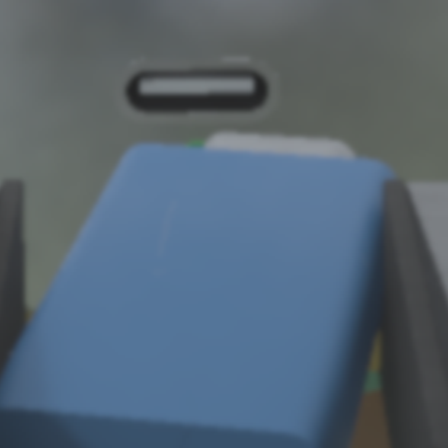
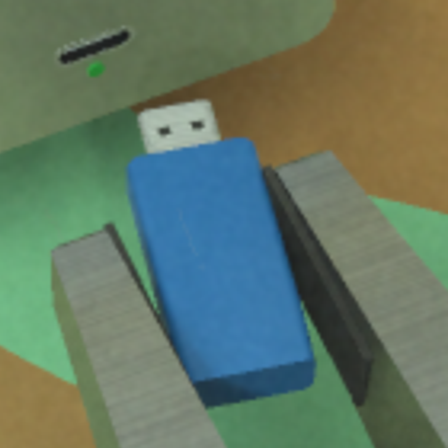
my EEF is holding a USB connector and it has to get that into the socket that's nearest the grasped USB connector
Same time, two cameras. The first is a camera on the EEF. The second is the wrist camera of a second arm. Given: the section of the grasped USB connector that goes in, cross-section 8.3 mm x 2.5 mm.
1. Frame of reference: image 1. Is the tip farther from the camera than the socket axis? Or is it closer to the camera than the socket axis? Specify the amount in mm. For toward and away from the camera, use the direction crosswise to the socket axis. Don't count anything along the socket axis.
0.5 mm closer

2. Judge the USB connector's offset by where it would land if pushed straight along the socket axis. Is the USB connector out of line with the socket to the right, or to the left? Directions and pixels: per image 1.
right

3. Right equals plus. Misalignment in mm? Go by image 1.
4.5 mm

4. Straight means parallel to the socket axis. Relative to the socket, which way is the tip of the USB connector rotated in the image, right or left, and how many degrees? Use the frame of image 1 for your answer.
Right, 10 degrees

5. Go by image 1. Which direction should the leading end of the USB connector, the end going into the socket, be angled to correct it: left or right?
left

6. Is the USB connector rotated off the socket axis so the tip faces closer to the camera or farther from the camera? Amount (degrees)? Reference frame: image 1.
0°

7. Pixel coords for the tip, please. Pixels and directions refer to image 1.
[279, 156]

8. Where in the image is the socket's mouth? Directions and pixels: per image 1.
[197, 91]

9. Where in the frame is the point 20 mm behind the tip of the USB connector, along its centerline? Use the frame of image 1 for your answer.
[214, 321]

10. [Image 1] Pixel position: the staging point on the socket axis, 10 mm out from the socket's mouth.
[196, 156]

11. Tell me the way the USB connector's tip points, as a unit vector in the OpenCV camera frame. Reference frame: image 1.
[0.18, -0.29, 0.94]

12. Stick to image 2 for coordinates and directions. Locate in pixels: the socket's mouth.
[94, 46]

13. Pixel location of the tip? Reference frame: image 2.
[173, 110]

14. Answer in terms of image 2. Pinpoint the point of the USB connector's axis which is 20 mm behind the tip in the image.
[216, 262]

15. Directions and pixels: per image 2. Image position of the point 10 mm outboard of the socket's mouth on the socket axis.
[129, 115]

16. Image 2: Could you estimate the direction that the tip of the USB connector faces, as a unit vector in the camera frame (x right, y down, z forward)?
[-0.21, -0.87, 0.45]

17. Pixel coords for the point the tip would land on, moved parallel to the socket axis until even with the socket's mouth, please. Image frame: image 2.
[132, 29]

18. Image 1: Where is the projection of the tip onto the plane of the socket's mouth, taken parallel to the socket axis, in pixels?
[273, 79]

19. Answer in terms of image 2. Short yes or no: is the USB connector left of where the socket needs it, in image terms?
No
